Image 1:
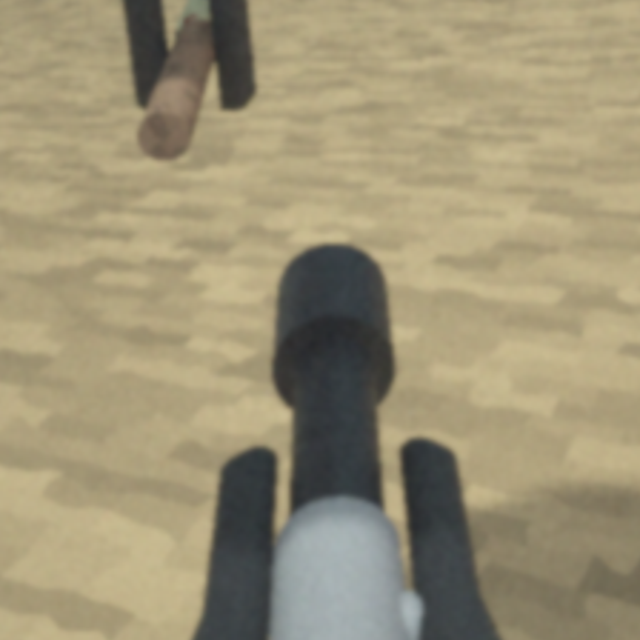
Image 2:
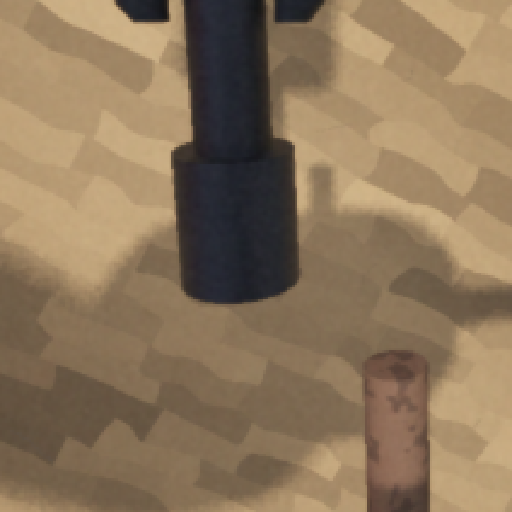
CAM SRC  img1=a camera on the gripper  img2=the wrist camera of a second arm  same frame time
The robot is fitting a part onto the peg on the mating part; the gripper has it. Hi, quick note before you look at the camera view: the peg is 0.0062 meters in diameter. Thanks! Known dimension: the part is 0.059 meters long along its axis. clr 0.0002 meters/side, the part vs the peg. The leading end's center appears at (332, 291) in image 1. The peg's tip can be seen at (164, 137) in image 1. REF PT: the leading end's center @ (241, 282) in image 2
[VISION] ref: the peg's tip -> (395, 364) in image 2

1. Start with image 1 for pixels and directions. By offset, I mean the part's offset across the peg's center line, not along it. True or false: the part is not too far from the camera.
False
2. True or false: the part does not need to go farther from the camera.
True
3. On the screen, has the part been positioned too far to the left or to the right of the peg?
It has been positioned too far to the right.
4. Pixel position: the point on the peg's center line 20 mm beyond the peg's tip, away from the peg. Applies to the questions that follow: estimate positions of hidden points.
(136, 218)
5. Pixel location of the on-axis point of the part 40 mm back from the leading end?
(337, 539)
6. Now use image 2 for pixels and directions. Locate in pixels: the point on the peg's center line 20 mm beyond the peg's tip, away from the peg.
(391, 160)
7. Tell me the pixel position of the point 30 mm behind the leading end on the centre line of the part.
(226, 22)
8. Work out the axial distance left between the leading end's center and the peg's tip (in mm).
0.1 mm
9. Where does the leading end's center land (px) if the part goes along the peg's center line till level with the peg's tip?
(241, 283)
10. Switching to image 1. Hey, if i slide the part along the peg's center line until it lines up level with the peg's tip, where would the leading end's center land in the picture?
(332, 290)
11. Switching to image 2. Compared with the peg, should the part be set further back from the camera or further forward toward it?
Further forward
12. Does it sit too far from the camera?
Yes.
